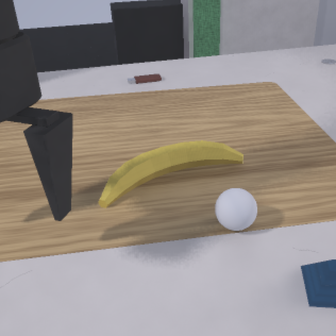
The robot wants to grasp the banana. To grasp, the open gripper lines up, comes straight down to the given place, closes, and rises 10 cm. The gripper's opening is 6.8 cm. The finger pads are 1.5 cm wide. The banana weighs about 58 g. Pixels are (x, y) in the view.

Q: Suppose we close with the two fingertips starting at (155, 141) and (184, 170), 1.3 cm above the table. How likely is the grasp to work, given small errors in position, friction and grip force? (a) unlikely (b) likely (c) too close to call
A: c
